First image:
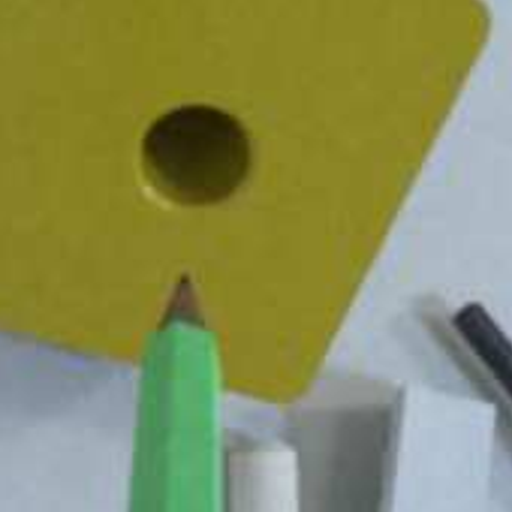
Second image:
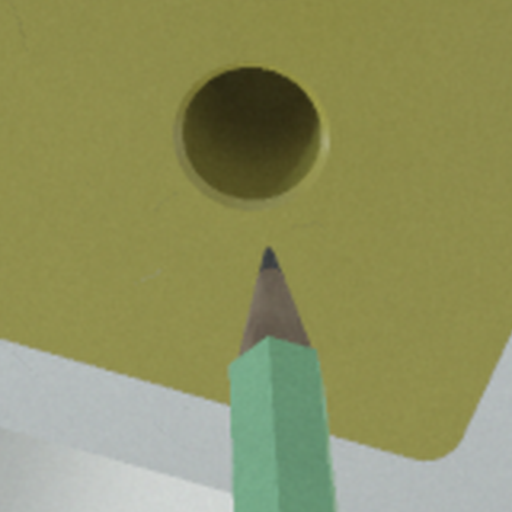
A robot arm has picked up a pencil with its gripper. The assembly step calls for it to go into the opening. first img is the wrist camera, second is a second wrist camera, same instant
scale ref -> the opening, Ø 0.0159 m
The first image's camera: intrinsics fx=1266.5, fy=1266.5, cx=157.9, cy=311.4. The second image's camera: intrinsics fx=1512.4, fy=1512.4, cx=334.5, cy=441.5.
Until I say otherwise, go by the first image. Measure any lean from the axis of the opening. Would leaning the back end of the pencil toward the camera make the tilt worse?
Yes
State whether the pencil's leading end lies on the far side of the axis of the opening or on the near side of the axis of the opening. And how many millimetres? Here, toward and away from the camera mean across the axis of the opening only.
0.4 mm to the far side
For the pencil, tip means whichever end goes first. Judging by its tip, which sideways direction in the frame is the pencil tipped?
Right
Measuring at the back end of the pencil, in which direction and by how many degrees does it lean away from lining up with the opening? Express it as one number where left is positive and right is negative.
+2°
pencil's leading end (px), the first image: (184, 277)
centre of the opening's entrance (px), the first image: (195, 160)
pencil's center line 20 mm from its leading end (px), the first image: (181, 354)
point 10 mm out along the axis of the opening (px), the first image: (198, 192)
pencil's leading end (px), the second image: (268, 250)
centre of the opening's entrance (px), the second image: (251, 138)
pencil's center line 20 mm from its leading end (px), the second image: (277, 374)
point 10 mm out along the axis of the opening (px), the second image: (249, 172)
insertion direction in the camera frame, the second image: [-0.02, -0.53, 0.85]
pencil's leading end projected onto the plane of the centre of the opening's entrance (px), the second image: (274, 132)
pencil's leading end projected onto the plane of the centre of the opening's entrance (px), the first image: (177, 164)
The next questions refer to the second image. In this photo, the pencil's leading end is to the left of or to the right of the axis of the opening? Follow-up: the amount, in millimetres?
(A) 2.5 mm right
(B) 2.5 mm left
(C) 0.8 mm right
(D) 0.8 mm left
A
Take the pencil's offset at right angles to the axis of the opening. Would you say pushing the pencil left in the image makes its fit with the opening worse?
No
